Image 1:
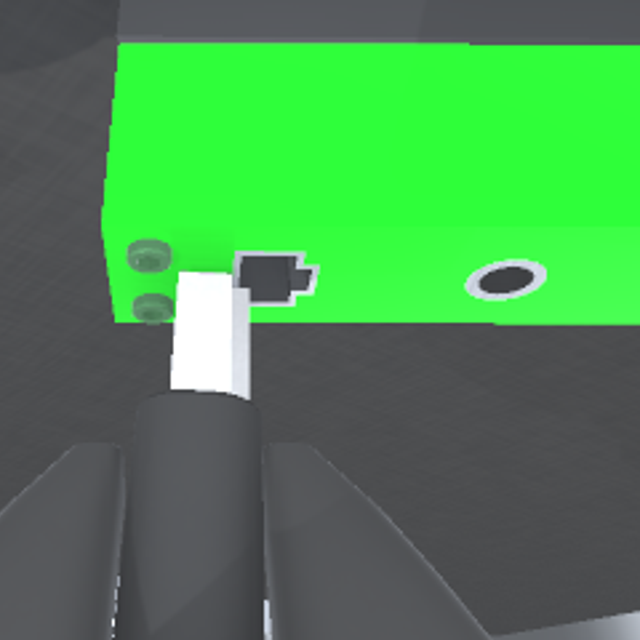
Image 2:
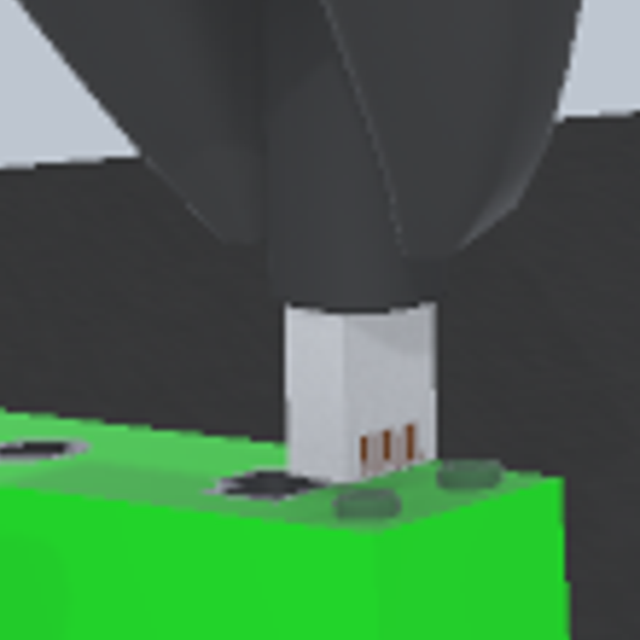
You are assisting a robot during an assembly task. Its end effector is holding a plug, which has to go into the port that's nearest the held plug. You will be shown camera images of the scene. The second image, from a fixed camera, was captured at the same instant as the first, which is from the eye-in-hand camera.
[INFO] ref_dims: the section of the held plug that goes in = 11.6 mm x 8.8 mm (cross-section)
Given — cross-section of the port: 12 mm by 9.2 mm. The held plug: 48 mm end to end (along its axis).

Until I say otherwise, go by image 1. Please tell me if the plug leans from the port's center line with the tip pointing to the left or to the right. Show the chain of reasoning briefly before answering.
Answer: Tip at (205, 294)
30 mm back along its center line: (192, 565)
If it were straight, that would be at (208, 565)
The difference has a component of 16.5 px to the left
At about 9.9 px/mm, that's 16.5 / 9.9 = 1.7 mm
Its tail end leans asin(1.7 / 30) = 3° that way, so its tip points to the right
Final answer: right
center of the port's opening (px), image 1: (266, 279)
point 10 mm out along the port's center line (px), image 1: (271, 354)
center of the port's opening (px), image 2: (291, 482)
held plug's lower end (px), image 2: (362, 468)
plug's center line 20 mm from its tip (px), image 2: (358, 239)
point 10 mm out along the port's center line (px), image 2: (284, 368)
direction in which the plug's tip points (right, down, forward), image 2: [0.00, 0.97, 0.23]
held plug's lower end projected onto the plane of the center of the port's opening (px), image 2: (363, 489)
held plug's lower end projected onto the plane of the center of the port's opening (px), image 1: (205, 281)
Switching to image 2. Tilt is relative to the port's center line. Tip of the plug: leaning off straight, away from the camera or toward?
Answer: Away
